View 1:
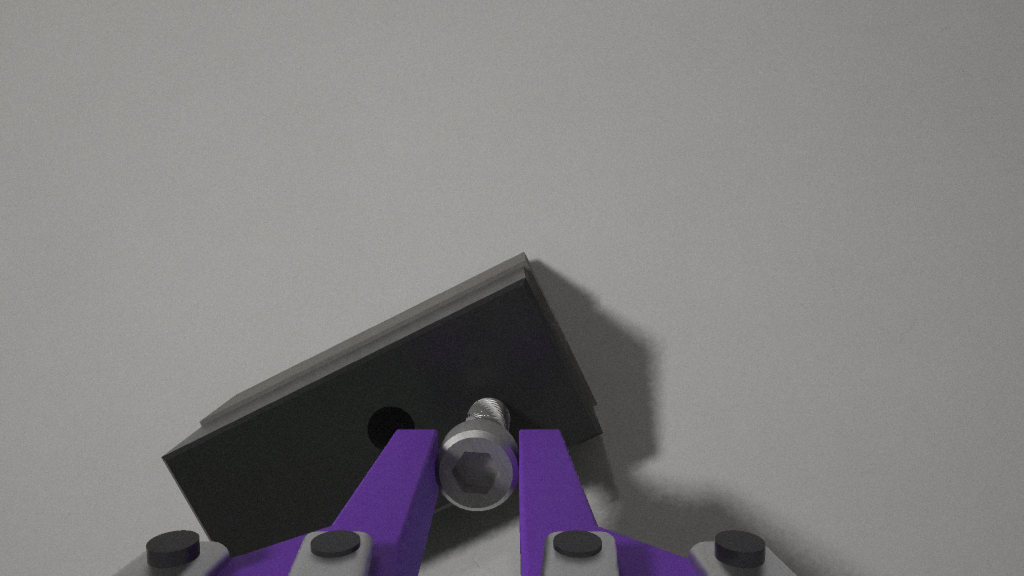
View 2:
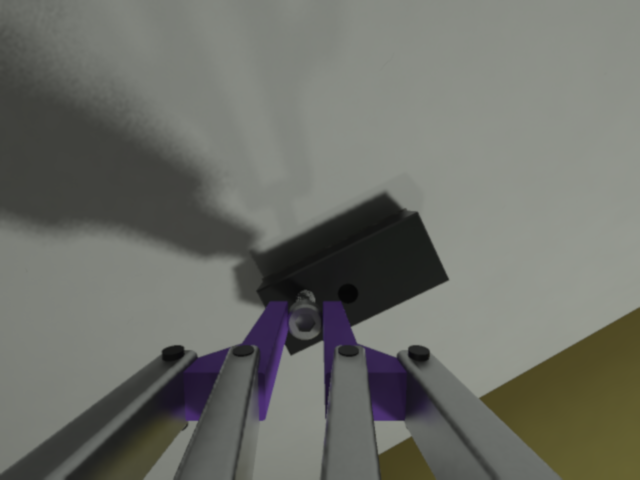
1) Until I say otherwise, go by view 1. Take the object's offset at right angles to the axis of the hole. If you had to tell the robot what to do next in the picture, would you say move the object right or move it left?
I'd say move it left.
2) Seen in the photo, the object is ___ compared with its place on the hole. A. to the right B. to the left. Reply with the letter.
A
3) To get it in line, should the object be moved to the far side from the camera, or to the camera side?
To the far side from the camera, 7.5 mm.
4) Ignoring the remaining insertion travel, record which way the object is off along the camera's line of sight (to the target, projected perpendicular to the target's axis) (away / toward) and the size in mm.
Toward, 7.5 mm
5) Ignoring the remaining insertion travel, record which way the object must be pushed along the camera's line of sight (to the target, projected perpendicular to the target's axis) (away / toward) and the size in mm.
Away, 7.5 mm
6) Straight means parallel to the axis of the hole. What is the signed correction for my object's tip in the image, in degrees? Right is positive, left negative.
-2.3°
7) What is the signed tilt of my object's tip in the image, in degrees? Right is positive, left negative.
2.3°
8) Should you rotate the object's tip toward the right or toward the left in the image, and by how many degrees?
Toward the left, 2.3°
